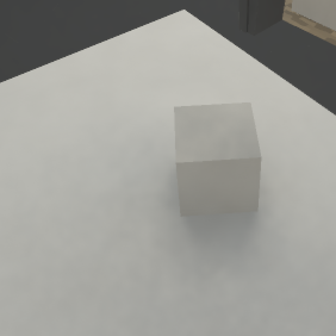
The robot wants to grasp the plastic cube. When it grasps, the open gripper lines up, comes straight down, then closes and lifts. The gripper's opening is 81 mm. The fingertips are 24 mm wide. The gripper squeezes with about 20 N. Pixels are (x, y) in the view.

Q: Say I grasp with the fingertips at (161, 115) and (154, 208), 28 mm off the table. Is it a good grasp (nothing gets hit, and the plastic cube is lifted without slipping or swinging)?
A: No
